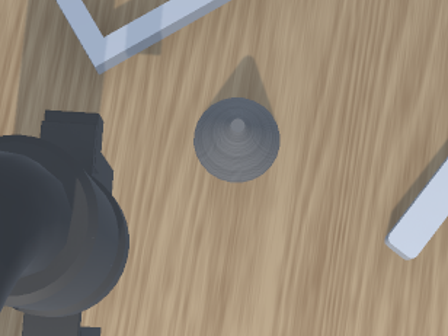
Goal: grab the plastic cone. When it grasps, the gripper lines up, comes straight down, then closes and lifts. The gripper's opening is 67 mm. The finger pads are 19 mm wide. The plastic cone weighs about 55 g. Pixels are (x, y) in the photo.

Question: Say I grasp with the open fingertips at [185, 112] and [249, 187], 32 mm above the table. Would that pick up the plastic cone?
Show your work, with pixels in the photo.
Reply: Way in: clear.
The fingers overlap it by 12 mm from their tips.
They meet a corner or a slope.
That's too steep for friction to hold.
Answer: No.
